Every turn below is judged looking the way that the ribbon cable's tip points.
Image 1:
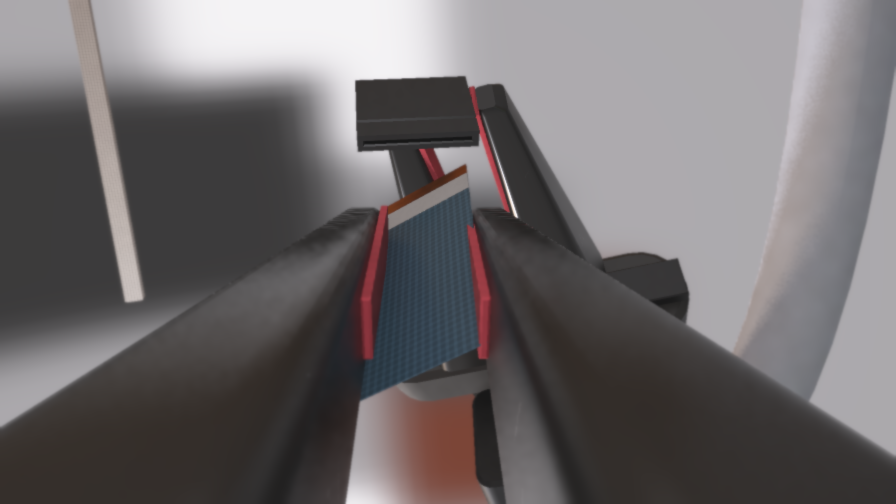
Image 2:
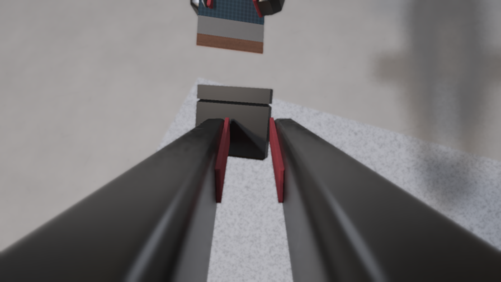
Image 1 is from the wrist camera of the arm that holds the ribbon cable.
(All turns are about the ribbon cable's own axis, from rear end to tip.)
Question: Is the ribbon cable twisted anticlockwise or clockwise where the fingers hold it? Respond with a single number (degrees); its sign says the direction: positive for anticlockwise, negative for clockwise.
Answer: +31

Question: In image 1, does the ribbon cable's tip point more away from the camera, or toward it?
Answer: Away
